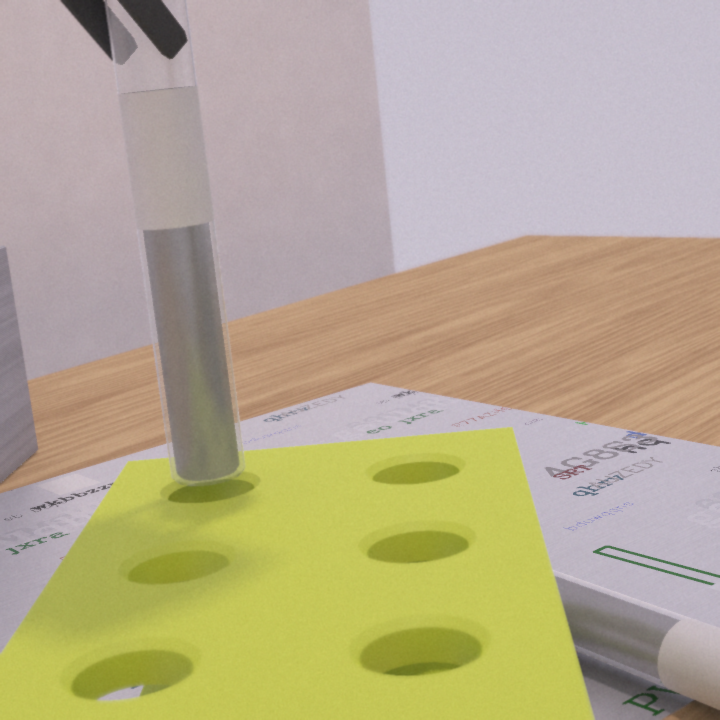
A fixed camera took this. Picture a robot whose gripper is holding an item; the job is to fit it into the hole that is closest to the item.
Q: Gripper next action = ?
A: It's lined up and straight, so push it straight in.

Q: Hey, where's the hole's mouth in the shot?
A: [210, 486]

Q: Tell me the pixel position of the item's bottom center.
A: [209, 475]

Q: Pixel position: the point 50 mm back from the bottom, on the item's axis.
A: [178, 248]

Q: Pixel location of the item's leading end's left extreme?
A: [175, 480]

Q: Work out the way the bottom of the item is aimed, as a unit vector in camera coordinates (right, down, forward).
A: [0.10, 0.97, 0.22]

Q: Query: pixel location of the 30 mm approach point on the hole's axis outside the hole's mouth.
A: [192, 352]

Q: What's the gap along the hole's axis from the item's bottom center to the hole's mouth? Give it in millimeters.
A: 3 mm

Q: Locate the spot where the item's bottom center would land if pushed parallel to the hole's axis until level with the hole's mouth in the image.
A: [210, 486]
